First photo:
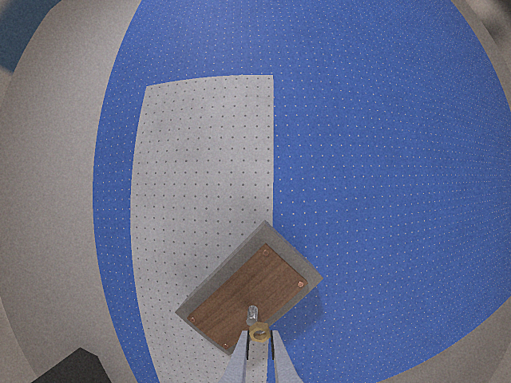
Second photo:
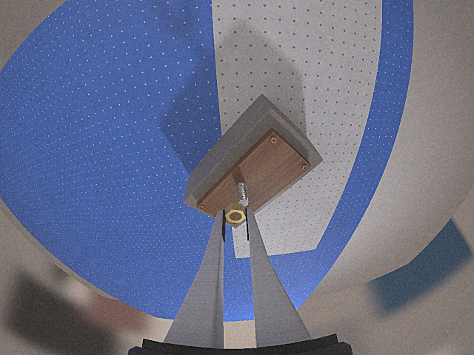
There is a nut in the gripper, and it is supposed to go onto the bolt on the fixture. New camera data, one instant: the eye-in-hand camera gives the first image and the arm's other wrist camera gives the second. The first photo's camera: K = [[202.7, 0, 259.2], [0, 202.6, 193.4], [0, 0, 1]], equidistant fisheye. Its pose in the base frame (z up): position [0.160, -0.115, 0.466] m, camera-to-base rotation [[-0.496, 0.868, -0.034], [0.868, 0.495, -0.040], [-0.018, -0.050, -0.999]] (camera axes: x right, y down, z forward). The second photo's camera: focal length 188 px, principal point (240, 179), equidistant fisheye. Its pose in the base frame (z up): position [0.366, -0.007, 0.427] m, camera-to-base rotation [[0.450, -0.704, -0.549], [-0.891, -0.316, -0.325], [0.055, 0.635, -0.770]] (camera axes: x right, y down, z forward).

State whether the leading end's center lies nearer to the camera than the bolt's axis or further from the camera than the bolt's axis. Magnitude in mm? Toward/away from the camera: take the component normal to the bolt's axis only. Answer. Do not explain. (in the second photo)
1.7 mm nearer
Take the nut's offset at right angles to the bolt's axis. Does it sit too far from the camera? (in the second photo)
No.
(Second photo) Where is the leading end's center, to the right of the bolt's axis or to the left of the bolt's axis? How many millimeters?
7.4 mm left
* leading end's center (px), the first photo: (259, 329)
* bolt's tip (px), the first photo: (251, 322)
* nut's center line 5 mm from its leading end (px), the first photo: (260, 332)
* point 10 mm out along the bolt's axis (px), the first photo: (251, 328)
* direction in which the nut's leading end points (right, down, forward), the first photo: [0.00, -0.01, 1.00]
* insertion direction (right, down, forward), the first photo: [0.02, 0.05, 1.00]
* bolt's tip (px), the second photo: (243, 203)
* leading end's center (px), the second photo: (235, 209)
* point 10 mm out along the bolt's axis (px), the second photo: (243, 211)
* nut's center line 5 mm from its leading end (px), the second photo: (235, 213)
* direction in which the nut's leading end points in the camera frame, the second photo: [-0.03, -0.59, 0.80]
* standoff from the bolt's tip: 8.6 mm
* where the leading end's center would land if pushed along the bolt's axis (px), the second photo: (235, 202)
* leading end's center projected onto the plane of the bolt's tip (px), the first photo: (260, 323)
